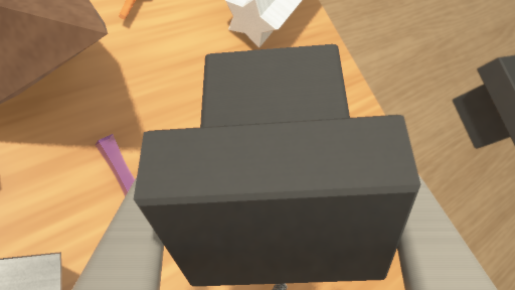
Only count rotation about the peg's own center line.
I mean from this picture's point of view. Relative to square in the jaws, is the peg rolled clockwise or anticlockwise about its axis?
Anticlockwise
